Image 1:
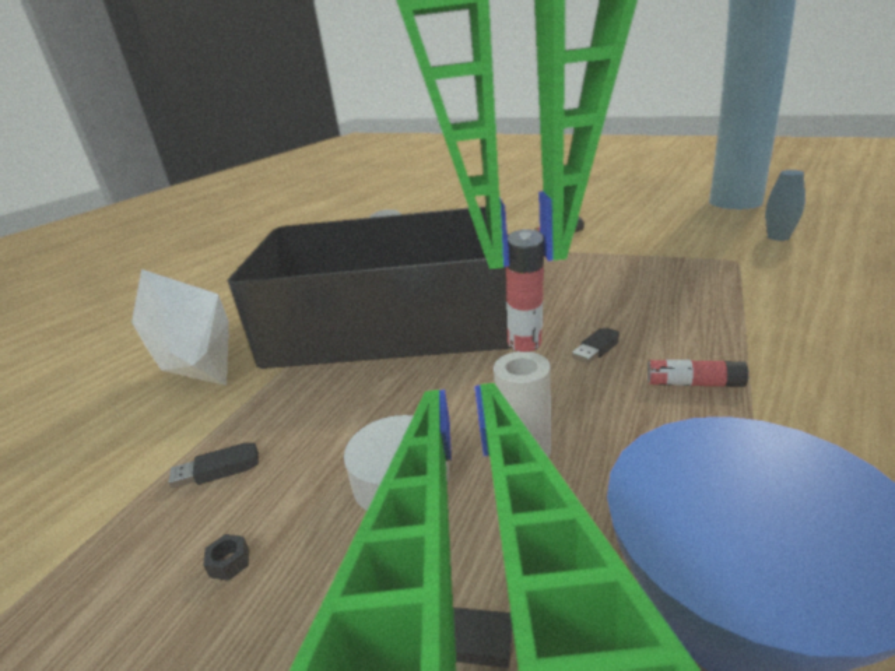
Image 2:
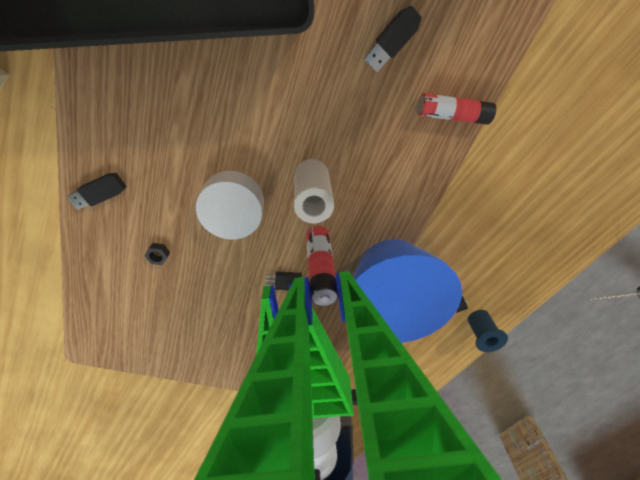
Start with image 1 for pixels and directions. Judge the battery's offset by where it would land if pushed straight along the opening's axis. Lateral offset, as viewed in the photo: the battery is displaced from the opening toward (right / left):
Right

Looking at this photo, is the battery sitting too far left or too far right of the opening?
It's sitting too far right.

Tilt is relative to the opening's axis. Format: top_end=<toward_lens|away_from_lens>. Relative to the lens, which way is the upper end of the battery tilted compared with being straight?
top_end=toward_lens

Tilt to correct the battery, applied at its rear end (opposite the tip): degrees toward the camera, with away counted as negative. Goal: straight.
-9°

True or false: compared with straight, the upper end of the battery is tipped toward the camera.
True

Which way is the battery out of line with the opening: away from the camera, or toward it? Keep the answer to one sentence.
It is out of line toward the camera.

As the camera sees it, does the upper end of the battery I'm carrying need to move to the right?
No
